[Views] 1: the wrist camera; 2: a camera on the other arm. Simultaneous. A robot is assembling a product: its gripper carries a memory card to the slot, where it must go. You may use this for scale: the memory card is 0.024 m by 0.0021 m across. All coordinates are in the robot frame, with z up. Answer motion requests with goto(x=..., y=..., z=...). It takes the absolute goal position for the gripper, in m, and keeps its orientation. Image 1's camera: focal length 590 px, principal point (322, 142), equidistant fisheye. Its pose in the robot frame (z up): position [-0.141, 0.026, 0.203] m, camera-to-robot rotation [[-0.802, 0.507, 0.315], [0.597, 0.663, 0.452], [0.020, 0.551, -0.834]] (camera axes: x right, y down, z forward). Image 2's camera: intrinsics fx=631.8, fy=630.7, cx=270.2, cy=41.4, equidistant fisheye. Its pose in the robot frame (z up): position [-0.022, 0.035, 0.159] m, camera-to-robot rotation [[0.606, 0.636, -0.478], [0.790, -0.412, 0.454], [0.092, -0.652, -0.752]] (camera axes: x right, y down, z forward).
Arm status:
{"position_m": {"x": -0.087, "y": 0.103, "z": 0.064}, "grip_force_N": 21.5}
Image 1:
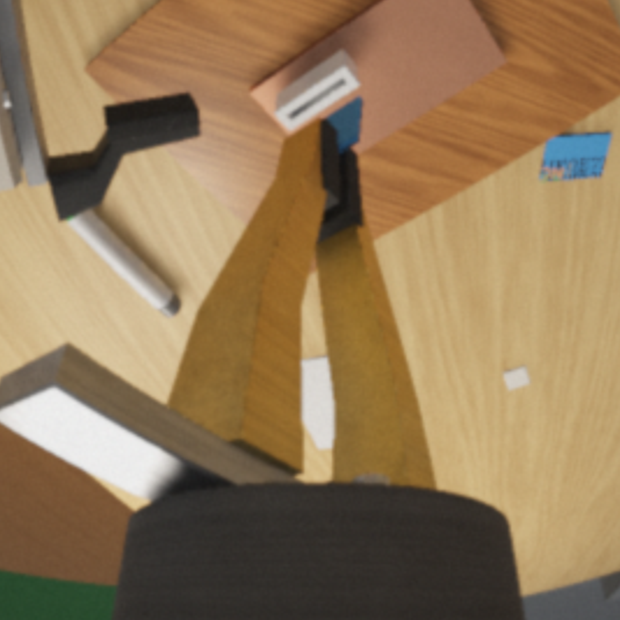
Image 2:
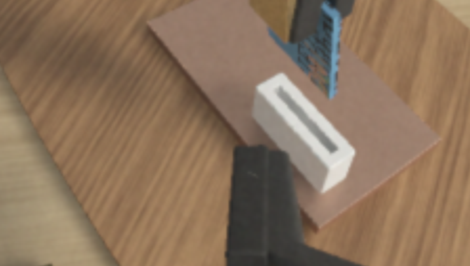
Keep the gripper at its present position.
goto(x=-0.087, y=0.103, z=0.064)
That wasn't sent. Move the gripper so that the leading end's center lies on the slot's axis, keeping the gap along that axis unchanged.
goto(x=-0.082, y=0.103, z=0.064)
